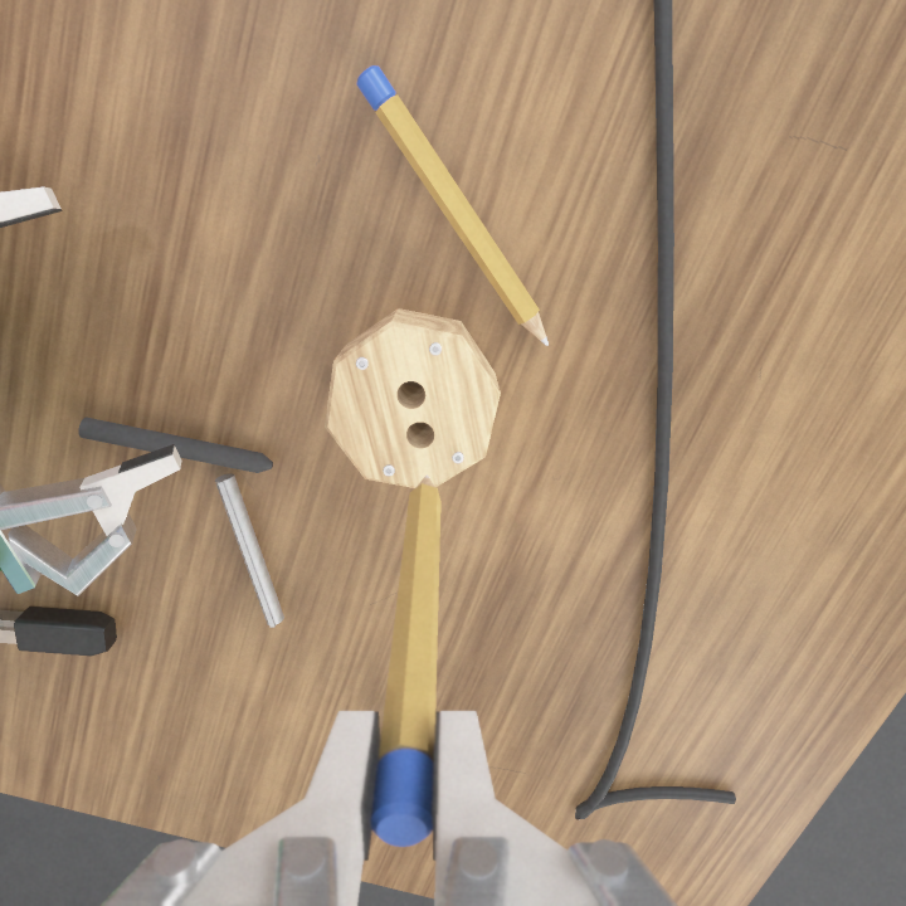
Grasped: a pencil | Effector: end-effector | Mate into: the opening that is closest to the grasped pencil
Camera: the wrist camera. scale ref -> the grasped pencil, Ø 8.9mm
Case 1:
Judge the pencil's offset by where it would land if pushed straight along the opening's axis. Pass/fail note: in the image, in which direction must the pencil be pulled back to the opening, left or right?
Left

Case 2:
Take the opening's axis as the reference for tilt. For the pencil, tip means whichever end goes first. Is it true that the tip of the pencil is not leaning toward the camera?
No
